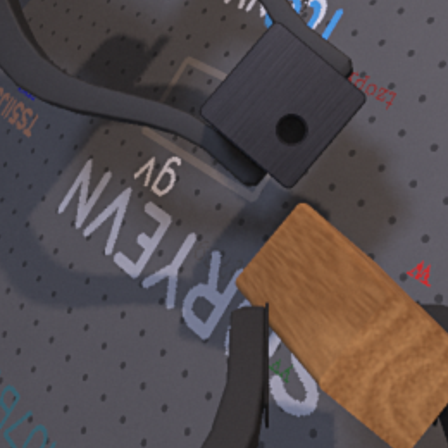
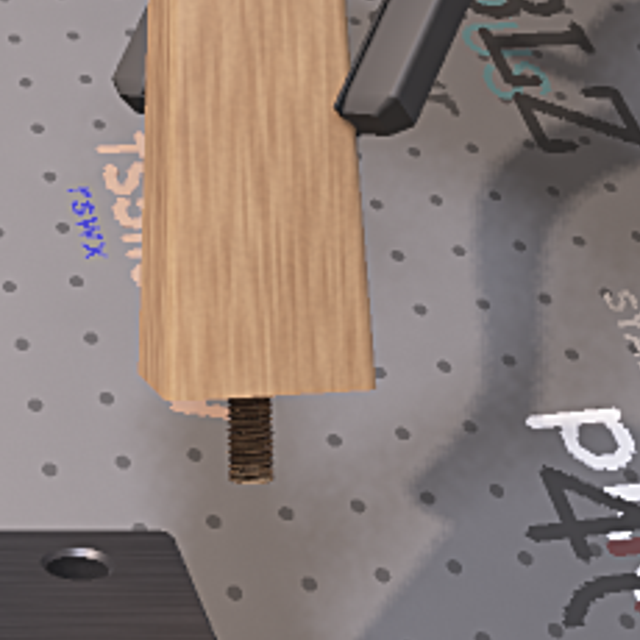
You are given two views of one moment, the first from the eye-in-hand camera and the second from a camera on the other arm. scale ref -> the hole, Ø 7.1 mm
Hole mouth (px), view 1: [291, 130]
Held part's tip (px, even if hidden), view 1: [297, 264]
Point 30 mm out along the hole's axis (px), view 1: [294, 125]
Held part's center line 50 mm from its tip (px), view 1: [344, 315]
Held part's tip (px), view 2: [251, 479]
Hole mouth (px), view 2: [77, 563]
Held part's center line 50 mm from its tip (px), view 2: [242, 88]
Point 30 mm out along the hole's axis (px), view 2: [86, 306]
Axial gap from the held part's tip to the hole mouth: 1.0 mm
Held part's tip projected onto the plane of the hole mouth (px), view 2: [250, 486]
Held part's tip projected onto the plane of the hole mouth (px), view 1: [297, 264]
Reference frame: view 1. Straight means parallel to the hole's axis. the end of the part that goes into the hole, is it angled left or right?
left
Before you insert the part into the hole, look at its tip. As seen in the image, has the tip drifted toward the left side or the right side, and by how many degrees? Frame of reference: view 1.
The left side, 8.9 degrees
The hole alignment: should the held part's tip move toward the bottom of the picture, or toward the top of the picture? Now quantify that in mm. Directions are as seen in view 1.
Up, 34.1 mm
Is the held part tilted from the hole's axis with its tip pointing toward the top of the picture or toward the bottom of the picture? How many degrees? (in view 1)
Up, 3.2°
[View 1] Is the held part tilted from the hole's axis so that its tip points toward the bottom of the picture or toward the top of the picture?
Up
